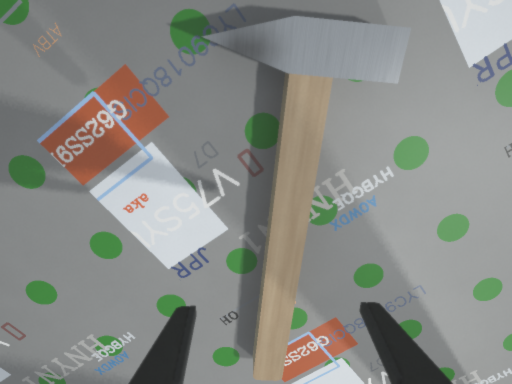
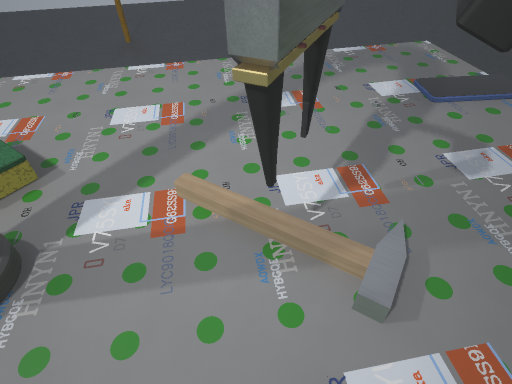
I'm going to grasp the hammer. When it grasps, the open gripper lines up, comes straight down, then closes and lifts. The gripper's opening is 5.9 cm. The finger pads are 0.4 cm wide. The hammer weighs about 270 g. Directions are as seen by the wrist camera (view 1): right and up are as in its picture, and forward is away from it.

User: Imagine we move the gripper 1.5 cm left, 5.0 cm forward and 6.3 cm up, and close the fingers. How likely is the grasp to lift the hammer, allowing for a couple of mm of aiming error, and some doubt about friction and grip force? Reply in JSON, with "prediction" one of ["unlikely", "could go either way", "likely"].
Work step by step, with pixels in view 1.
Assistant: Open fingertips: (185, 152) and (300, 150)
Their height above the table: 0.4 cm
Way in: a finger hits the hammer at (307, 160).
Answer: {"prediction": "unlikely"}
